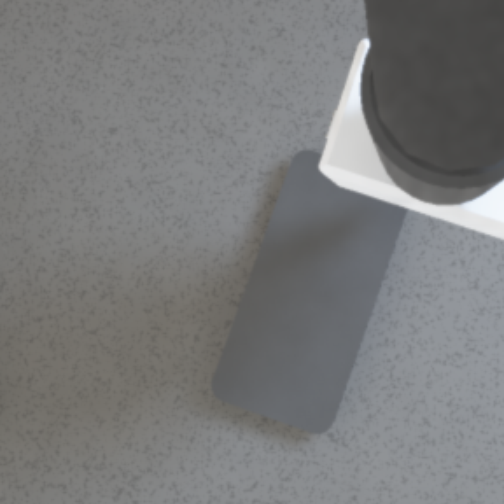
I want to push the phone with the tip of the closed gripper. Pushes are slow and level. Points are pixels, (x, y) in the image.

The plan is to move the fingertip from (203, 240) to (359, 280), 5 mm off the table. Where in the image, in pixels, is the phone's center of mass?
(313, 289)

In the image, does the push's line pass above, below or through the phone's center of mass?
Above it

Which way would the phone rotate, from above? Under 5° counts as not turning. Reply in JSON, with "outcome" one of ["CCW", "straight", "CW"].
{"outcome": "CW"}
